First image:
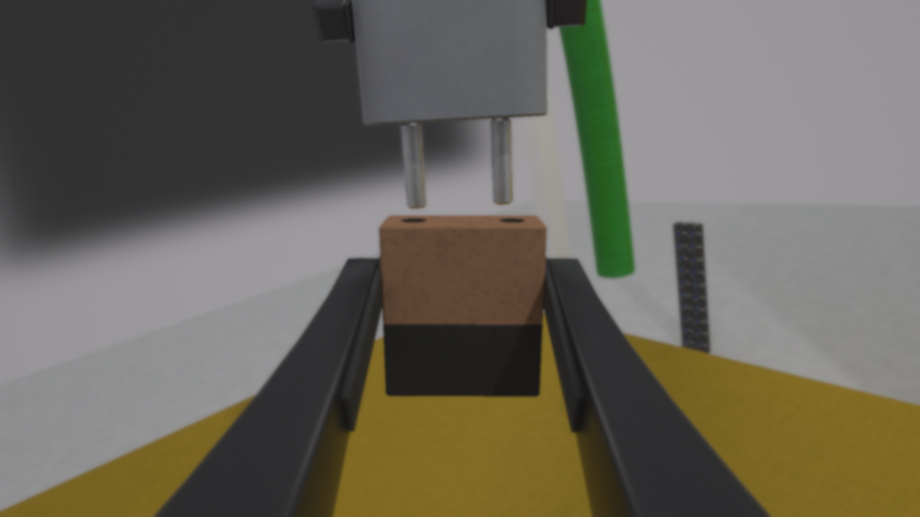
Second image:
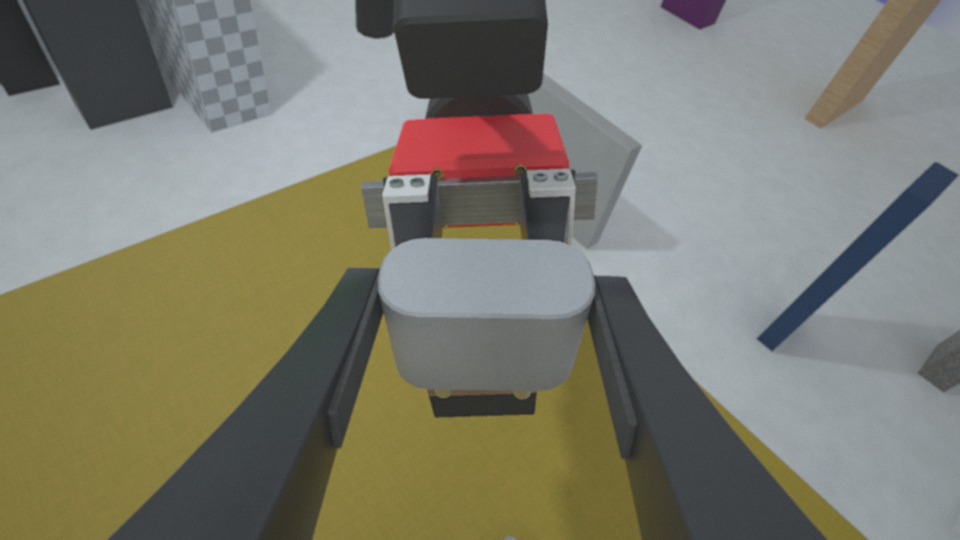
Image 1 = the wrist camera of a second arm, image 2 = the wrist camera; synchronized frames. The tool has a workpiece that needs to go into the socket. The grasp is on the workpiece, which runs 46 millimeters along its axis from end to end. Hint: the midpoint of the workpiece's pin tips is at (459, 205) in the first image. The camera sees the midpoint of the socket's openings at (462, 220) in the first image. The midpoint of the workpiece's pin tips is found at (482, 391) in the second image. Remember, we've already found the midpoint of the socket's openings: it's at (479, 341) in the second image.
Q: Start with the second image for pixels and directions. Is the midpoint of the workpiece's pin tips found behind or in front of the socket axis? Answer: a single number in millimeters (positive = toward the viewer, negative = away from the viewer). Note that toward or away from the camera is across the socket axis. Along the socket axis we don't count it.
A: +14.4

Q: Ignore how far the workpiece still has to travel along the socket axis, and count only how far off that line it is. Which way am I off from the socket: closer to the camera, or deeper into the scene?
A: Closer to the camera.

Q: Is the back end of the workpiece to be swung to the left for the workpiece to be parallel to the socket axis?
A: yes

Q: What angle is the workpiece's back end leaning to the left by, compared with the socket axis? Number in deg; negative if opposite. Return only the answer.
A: -3.0
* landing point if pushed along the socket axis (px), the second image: (482, 392)
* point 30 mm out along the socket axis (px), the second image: (473, 270)
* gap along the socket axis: 0.7 mm

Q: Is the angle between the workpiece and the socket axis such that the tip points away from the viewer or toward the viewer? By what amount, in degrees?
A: 0.5° toward
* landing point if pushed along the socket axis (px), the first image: (459, 208)

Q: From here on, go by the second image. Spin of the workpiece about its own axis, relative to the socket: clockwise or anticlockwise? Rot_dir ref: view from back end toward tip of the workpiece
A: clockwise

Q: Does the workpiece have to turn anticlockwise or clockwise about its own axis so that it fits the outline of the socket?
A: anticlockwise
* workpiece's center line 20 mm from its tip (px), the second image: (484, 349)

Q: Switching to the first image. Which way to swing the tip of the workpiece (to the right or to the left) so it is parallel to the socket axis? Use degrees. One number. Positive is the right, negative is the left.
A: -3.0

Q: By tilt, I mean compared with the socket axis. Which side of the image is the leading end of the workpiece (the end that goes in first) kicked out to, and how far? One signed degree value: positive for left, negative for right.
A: -3.0°

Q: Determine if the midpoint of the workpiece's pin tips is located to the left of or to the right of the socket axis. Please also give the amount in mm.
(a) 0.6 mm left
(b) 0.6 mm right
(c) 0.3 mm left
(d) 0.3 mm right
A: a

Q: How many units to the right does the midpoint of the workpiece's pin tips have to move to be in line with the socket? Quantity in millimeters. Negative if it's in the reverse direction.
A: +0.6

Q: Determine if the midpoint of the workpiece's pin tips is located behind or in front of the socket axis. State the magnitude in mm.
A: 14.4 mm behind

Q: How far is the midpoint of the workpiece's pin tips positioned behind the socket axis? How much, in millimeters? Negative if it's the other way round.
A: +14.4
